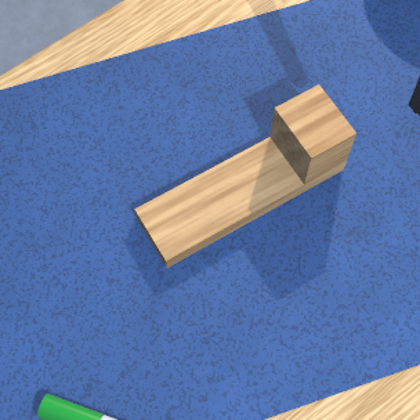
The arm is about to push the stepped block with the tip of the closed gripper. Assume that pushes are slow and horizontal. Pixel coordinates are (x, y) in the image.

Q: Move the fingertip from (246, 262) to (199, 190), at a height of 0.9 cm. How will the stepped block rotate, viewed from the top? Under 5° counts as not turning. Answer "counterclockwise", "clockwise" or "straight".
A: clockwise
